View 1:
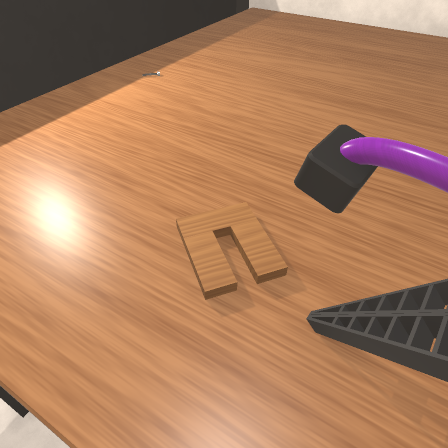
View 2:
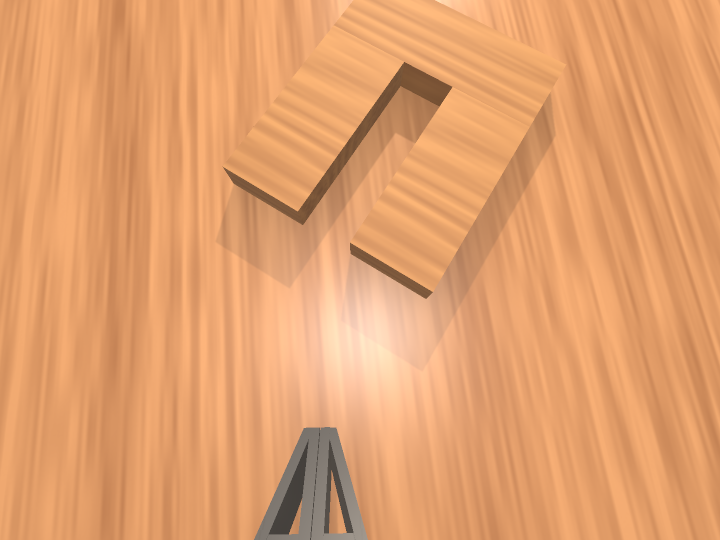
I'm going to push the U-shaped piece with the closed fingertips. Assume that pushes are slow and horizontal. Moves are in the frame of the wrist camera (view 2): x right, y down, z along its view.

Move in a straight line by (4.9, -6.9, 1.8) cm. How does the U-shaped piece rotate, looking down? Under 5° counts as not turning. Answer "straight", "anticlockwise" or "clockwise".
anticlockwise
